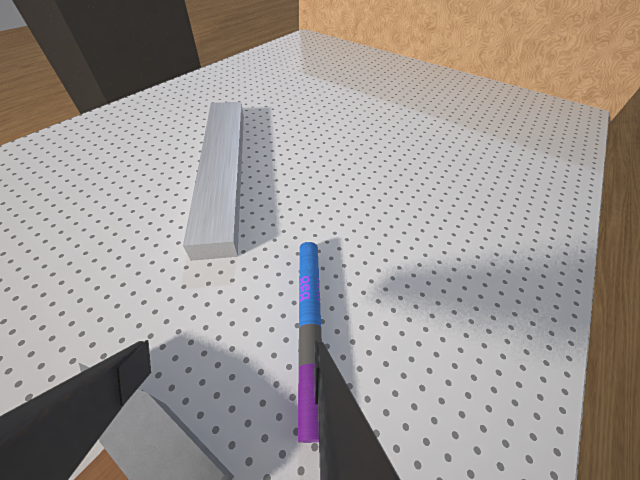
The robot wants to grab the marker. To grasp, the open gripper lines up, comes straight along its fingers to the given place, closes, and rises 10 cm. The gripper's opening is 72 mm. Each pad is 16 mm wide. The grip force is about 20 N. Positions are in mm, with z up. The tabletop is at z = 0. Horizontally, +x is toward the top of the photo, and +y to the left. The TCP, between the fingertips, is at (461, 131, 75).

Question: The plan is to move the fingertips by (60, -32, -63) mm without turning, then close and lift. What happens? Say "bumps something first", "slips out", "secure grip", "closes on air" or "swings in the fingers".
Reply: secure grip
